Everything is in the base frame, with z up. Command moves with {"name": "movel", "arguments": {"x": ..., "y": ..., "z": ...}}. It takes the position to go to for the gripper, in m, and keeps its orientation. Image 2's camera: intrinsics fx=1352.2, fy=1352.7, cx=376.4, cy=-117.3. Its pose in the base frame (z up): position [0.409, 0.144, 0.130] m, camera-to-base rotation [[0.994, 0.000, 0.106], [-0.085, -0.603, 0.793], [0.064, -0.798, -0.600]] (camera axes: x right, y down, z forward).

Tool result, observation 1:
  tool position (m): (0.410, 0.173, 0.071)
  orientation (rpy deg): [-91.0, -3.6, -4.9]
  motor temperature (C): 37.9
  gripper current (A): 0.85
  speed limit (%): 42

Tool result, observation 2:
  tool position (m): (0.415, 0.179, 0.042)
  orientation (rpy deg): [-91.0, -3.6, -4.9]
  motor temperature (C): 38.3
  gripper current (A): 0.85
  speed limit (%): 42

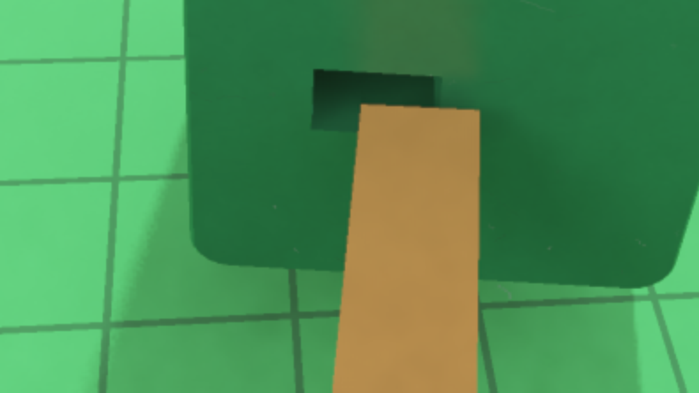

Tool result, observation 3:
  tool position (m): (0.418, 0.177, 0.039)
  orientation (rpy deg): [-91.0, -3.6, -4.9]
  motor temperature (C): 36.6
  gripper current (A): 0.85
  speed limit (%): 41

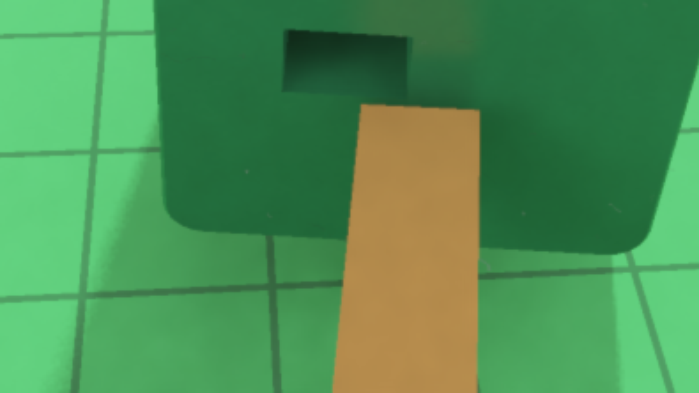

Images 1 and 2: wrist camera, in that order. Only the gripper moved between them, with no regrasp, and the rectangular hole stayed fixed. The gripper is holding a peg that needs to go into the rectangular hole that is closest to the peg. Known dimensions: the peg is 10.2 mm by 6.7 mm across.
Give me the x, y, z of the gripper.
(0.418, 0.177, 0.039)
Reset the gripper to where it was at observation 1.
{"name": "movel", "arguments": {"x": 0.410, "y": 0.173, "z": 0.071}}
